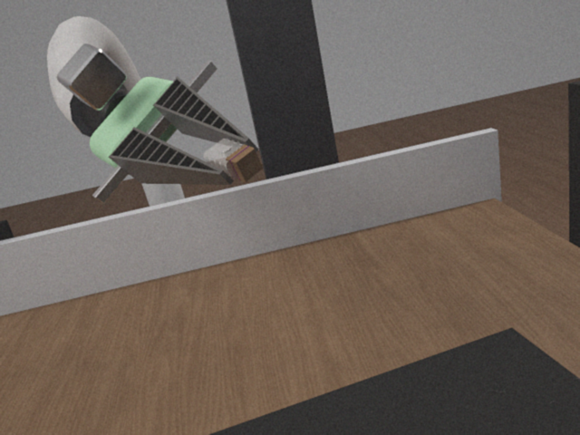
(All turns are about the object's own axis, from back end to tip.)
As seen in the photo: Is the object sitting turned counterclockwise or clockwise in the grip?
clockwise

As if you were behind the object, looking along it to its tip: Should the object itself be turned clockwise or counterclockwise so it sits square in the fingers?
clockwise

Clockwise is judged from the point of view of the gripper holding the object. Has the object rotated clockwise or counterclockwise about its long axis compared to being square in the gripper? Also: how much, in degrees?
15.6° counterclockwise
